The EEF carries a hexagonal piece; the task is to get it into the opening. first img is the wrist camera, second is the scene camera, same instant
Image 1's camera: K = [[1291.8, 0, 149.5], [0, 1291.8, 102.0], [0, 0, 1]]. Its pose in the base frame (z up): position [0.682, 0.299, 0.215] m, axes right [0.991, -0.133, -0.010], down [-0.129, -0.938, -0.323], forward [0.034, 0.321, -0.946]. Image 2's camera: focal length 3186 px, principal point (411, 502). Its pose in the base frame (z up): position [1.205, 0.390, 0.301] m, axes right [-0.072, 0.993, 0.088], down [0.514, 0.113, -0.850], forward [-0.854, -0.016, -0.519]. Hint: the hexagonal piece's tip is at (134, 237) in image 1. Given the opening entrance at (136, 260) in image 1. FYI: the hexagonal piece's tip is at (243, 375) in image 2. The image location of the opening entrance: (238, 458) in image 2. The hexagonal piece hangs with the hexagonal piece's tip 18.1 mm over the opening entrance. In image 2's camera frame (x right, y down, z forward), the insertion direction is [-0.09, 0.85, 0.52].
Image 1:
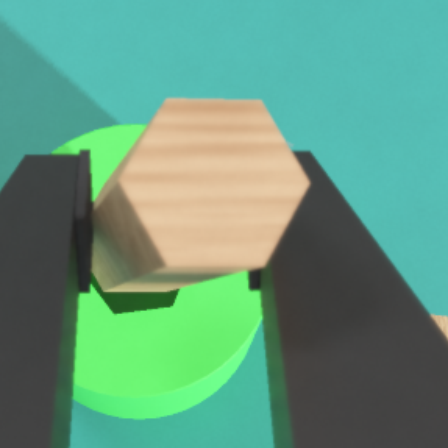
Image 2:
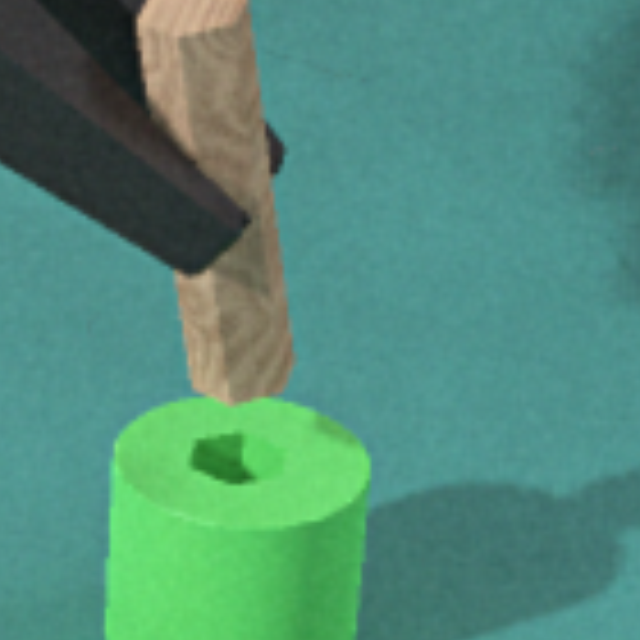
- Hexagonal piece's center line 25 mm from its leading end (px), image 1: (153, 224)
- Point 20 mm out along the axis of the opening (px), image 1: (134, 234)
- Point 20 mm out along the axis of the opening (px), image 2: (244, 366)
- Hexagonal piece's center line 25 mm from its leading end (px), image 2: (228, 263)
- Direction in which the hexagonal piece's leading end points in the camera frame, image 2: [0.08, 0.80, 0.60]
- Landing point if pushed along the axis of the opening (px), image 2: (238, 458)
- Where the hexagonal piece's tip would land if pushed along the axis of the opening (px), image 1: (136, 260)
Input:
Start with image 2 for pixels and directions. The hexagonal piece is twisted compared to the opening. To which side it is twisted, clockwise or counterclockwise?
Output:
Clockwise
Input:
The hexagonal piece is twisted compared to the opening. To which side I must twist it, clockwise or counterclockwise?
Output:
Counterclockwise
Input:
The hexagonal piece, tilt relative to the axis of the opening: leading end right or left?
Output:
Right
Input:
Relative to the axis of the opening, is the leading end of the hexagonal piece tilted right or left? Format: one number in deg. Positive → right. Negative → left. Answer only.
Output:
10
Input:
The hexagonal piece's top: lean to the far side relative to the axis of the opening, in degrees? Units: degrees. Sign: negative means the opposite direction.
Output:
-5
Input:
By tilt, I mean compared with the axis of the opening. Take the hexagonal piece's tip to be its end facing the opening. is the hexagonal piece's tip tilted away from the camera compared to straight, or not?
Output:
yes
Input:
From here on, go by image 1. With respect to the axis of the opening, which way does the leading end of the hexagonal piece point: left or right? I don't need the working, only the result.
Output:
Left
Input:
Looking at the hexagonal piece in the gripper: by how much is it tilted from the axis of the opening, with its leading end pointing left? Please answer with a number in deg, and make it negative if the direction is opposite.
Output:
7
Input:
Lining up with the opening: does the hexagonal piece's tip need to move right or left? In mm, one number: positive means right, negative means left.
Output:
0
